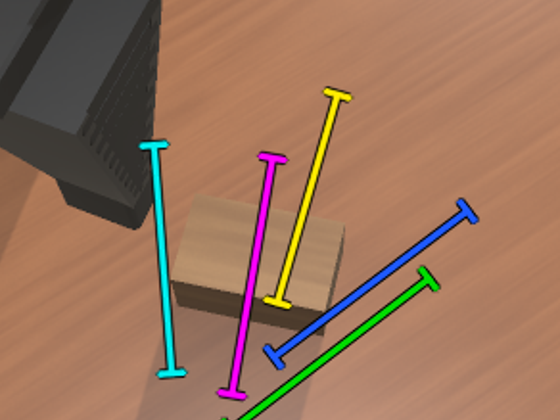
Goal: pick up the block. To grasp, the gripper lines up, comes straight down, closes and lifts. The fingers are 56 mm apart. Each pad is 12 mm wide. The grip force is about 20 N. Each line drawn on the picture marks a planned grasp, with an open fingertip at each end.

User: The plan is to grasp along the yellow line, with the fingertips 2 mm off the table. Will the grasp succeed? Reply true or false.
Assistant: false
